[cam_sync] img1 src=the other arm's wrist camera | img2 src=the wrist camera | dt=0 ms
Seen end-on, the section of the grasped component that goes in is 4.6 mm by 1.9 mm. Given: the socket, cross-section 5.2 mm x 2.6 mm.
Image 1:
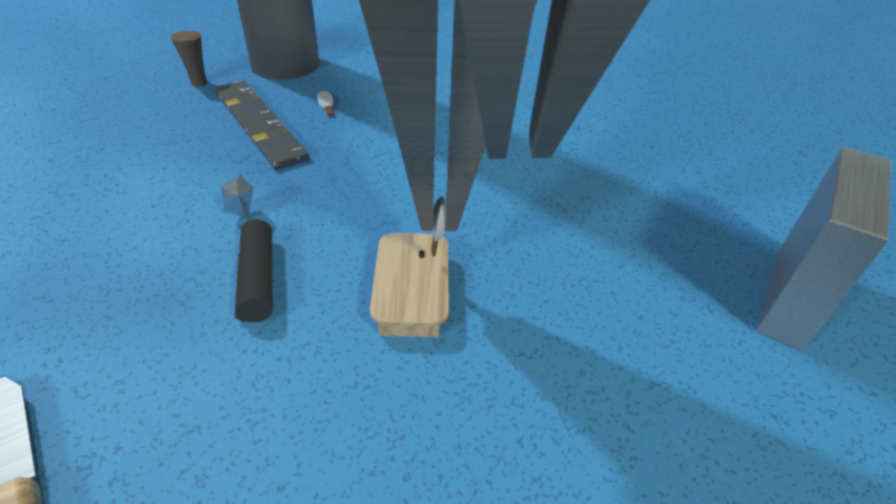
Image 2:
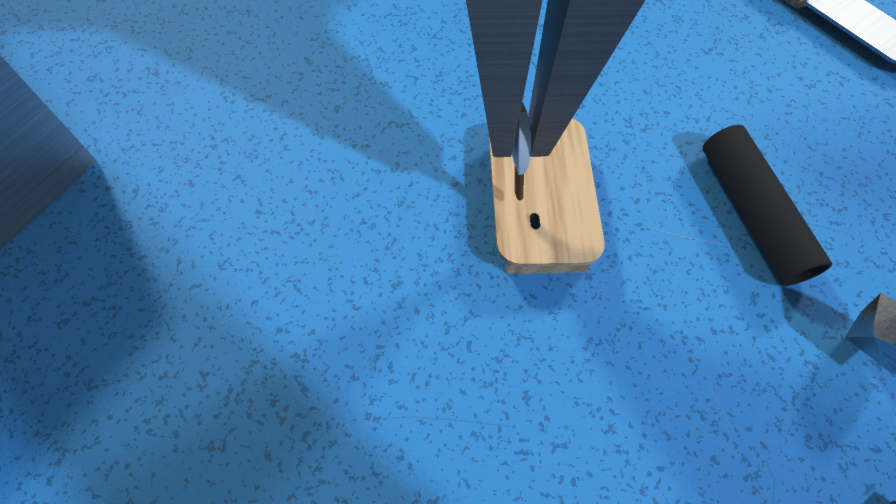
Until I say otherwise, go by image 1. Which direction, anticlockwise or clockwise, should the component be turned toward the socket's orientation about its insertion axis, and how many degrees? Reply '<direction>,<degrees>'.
clockwise,10
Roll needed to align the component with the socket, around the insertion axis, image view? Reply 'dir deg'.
cw 10
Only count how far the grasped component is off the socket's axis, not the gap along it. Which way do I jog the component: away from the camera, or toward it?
away
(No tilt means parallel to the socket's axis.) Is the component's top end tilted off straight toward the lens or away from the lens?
Toward the lens, 9 degrees.
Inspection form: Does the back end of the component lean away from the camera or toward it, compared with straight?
The back end leans 9° toward the camera.
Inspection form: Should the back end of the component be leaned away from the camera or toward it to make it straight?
The back end should be leaned 9° away from the camera.
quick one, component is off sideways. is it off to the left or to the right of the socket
to the right
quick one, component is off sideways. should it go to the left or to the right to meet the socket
to the left
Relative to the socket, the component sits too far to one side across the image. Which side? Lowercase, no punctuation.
right
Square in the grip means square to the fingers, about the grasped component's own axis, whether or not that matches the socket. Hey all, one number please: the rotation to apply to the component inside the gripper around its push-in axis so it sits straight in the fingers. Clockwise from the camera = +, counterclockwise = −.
10°
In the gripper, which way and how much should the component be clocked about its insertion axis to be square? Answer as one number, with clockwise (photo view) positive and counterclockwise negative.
10°
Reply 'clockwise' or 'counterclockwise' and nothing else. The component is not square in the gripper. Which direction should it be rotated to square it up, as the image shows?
clockwise
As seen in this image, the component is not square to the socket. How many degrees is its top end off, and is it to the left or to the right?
5 degrees, to the right
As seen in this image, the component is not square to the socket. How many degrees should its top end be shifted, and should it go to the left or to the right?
5 degrees, to the left
